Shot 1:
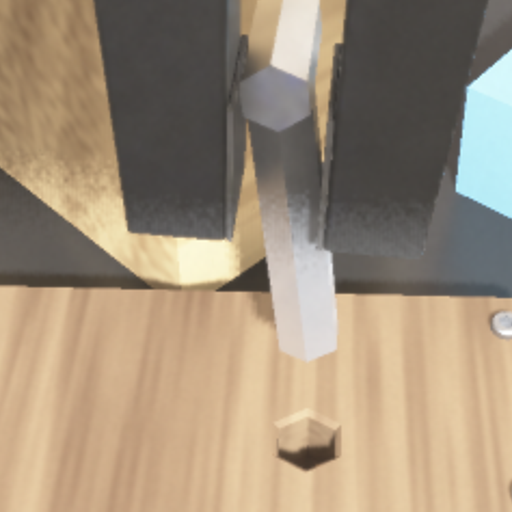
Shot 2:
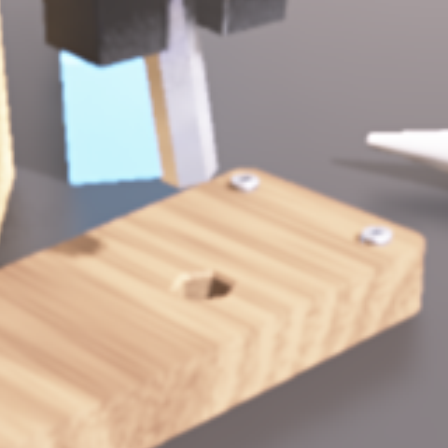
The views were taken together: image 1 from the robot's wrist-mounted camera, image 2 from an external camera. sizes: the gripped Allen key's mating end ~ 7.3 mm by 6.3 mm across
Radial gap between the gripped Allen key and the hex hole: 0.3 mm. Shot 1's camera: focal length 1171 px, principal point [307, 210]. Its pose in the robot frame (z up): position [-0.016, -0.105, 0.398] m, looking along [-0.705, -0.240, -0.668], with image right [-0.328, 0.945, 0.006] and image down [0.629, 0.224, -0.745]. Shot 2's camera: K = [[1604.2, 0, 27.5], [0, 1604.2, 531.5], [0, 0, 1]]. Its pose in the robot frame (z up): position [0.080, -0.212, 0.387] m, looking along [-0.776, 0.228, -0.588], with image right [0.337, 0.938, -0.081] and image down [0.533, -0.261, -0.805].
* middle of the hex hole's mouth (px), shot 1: [306, 439]
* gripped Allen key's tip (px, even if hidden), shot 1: [309, 341]
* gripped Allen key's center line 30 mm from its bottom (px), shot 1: [283, 117]
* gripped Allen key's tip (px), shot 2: [189, 177]
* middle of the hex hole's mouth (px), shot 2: [203, 285]
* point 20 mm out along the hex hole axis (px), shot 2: [200, 144]
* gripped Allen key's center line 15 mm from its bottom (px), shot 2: [173, 67]
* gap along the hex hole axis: 15 mm
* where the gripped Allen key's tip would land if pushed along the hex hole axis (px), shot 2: [192, 279]
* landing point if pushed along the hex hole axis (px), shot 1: [308, 423]
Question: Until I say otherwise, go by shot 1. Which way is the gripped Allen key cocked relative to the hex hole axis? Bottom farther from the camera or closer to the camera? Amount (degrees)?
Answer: closer, 4°
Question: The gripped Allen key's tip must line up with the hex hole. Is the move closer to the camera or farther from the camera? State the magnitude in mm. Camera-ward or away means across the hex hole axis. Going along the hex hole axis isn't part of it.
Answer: closer, 2 mm
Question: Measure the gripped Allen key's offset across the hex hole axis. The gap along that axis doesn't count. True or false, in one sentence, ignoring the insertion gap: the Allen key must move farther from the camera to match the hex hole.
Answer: False, it must not move farther from the camera.
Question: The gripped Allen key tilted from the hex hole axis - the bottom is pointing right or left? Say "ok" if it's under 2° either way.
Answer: right
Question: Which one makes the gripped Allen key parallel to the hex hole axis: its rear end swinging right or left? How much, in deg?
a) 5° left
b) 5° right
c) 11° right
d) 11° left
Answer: b
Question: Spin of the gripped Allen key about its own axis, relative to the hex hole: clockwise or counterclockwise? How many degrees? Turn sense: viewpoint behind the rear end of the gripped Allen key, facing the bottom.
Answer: clockwise, 3°
